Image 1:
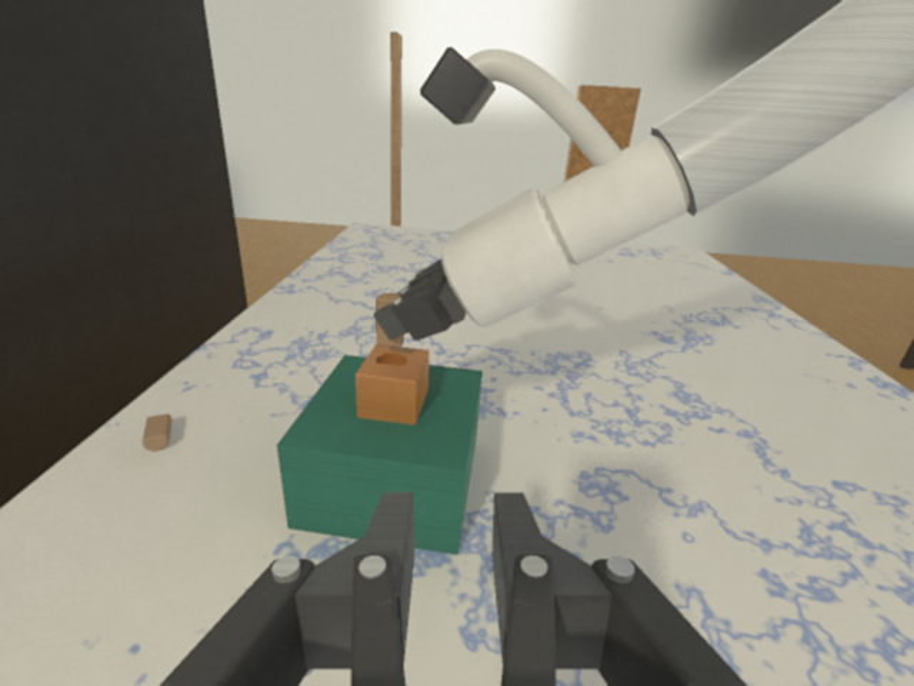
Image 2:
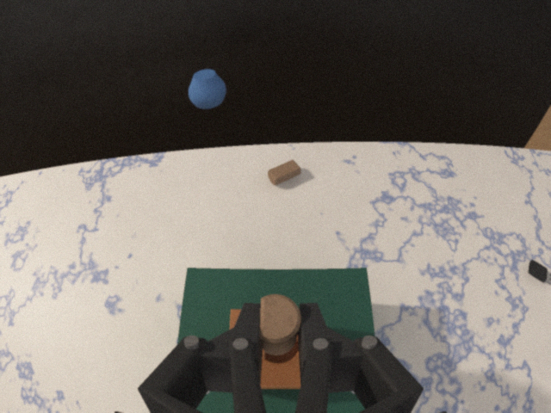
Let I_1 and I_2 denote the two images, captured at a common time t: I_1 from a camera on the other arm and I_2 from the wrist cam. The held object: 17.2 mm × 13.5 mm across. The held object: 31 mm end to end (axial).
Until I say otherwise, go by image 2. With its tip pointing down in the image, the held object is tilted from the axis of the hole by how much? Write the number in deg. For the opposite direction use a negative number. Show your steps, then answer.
Tip at (276, 336)
30 mm back along its center line: (275, 317)
If it were straight, that would be at (274, 317)
The difference has a component of 0.1 px down in the image
At about 2.86 px/mm, that's 0.1 / 2.86 = 0.0 mm
Its tail end leans asin(0.0 / 30) = 0° that way
Answer: 0
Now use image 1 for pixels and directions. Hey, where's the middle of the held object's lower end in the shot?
(390, 343)
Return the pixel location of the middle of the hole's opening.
(391, 359)
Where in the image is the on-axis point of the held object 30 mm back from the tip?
(390, 298)
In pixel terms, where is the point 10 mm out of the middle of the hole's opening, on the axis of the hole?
(391, 345)
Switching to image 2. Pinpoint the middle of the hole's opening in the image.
(278, 342)
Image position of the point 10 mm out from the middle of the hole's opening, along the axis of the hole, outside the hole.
(278, 338)
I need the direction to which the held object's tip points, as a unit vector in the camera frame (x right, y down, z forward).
[0.00, 0.57, 0.82]
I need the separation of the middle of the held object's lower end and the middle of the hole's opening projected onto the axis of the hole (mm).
11.6 mm
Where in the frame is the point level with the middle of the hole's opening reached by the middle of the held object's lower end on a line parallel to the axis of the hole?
(276, 341)
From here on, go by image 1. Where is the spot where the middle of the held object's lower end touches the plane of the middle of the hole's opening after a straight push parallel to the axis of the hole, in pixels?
(390, 360)
